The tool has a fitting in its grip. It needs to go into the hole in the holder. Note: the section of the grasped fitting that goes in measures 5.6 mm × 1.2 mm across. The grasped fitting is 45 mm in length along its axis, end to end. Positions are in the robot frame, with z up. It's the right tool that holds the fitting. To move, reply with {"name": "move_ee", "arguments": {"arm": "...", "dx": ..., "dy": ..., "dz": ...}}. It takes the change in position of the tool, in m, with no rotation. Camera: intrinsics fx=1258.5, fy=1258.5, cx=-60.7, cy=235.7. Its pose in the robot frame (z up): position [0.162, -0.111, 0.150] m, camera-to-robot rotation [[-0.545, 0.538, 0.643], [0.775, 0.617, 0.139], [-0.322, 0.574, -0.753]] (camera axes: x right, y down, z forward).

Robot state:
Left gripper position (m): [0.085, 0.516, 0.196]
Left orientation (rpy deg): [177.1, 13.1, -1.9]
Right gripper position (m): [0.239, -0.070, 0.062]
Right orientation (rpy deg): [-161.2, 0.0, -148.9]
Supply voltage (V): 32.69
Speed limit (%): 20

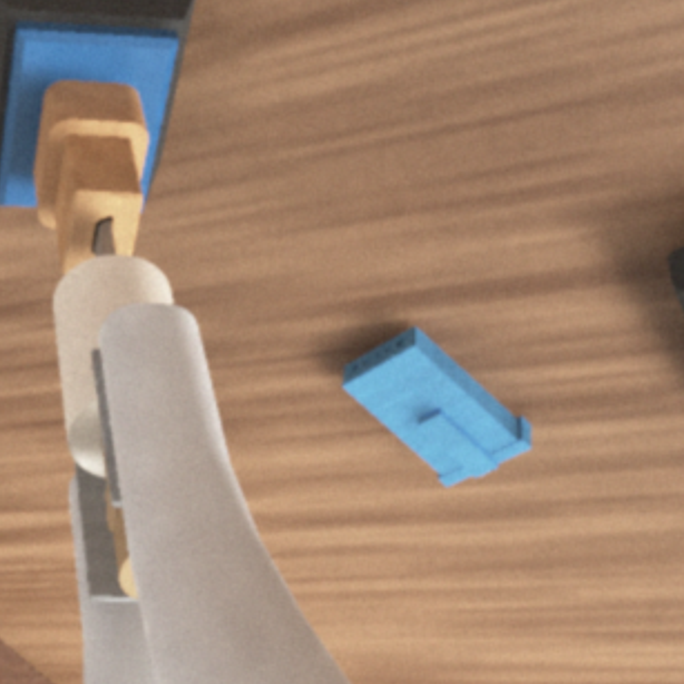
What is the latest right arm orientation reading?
[-161.2, 0.0, -148.9]

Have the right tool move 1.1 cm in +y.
{"name": "move_ee", "arguments": {"arm": "right", "dx": 0.000, "dy": 0.011, "dz": 0.000}}
